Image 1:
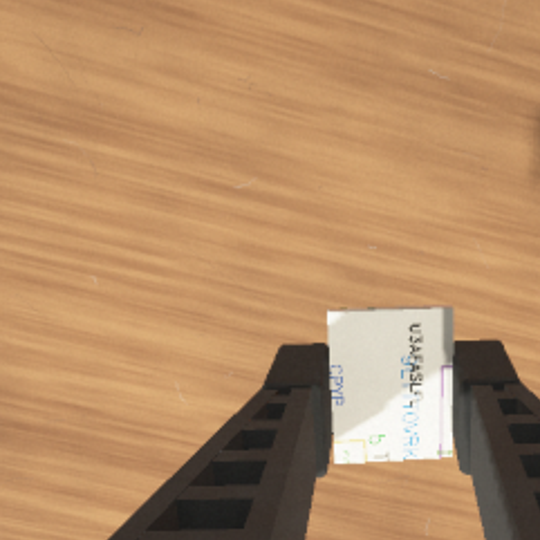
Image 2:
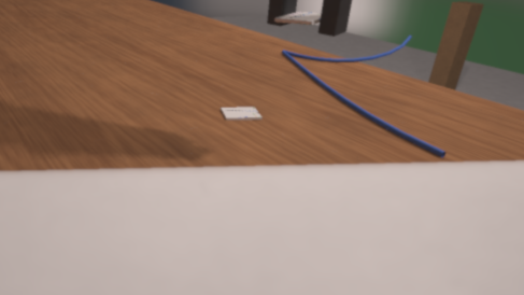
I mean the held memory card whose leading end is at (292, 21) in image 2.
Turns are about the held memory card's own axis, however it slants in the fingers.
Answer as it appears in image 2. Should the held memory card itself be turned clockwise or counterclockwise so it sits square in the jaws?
Clockwise
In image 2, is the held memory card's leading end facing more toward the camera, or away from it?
Toward
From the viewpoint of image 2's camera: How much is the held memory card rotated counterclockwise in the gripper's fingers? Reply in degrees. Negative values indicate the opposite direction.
+4
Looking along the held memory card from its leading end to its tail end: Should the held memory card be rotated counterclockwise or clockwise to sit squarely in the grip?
Clockwise
